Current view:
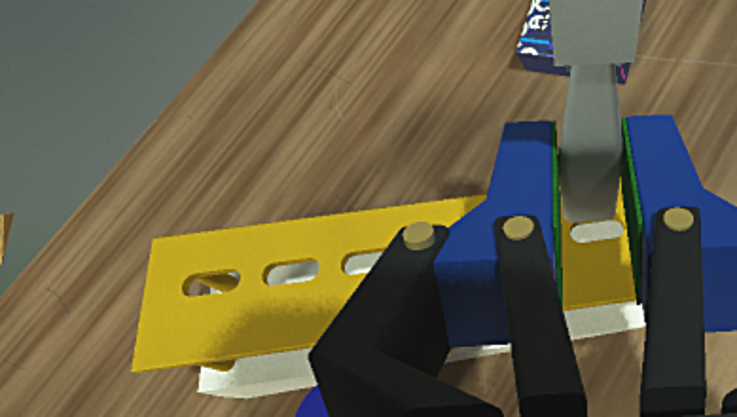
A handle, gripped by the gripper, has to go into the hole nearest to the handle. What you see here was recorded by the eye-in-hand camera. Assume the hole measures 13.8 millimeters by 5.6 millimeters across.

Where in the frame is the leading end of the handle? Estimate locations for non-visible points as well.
(589, 216)

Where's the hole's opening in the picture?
(597, 229)

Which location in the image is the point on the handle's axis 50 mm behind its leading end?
(591, 144)

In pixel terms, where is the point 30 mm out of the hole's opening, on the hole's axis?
(598, 188)

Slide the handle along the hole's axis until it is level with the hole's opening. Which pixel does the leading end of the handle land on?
(589, 222)

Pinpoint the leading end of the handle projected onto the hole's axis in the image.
(597, 223)

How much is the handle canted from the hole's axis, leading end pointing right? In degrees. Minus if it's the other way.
0

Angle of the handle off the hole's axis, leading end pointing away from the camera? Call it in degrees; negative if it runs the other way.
+3

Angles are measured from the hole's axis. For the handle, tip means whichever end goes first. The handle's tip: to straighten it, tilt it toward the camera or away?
Toward, by 3°.

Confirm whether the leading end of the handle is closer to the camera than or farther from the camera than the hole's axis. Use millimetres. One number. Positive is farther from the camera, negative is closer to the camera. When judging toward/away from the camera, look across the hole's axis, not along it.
+1.7

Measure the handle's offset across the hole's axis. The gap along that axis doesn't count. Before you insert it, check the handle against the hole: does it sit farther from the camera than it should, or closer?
Farther

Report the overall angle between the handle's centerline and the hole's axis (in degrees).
3°
